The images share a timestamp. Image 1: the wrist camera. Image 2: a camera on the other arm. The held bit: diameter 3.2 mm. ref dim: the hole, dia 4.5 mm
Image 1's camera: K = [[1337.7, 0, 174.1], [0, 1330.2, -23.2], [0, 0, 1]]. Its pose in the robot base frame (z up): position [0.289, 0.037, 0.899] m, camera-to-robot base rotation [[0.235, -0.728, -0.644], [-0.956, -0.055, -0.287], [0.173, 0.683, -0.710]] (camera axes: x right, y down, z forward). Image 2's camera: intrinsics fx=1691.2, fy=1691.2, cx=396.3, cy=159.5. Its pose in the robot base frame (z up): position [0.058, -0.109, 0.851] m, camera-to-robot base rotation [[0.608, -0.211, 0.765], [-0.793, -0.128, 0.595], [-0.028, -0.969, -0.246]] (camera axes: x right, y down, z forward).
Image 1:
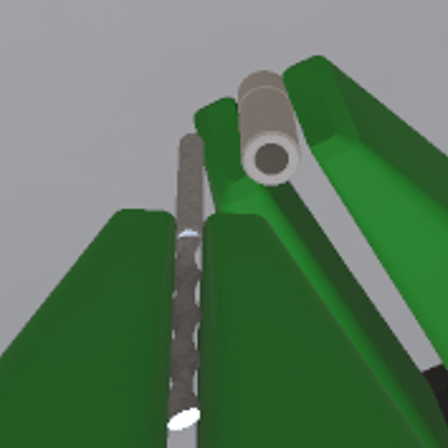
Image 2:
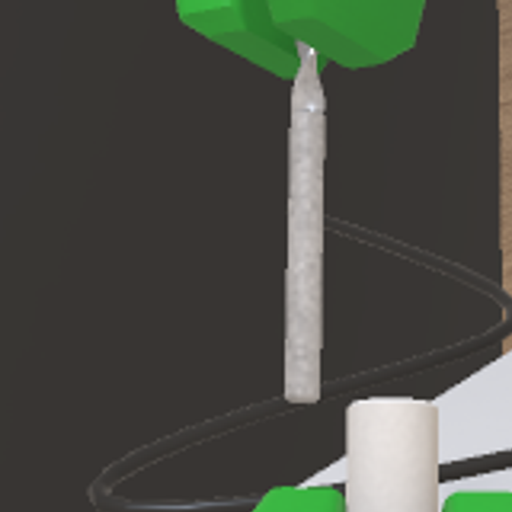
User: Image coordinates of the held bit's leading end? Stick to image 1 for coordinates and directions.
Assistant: (191, 143)

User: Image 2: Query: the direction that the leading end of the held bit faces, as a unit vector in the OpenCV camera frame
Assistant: [0.00, 0.96, -0.27]

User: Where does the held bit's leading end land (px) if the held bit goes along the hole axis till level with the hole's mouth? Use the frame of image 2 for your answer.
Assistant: (301, 413)

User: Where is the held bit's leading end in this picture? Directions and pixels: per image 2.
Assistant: (302, 401)

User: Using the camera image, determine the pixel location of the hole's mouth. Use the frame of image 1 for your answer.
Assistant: (271, 159)

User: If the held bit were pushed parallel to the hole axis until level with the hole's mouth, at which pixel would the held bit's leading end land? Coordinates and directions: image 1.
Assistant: (191, 140)

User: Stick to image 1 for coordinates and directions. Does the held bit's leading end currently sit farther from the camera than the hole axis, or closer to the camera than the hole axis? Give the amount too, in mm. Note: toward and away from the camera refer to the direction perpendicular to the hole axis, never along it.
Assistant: Closer, 3 mm

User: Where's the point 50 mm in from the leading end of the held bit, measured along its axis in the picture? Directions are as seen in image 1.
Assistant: (185, 356)

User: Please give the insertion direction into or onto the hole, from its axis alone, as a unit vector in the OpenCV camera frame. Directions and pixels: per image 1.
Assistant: [0.02, -0.27, 0.96]

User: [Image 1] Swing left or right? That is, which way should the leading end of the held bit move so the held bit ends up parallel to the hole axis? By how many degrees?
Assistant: 0°

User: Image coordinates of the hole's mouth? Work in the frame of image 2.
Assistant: (392, 403)

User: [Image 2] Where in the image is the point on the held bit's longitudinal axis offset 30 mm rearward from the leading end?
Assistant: (308, 81)

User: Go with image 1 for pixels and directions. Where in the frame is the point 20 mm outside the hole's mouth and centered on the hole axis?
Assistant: (279, 229)

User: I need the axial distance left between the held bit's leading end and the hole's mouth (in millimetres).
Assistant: 1 mm
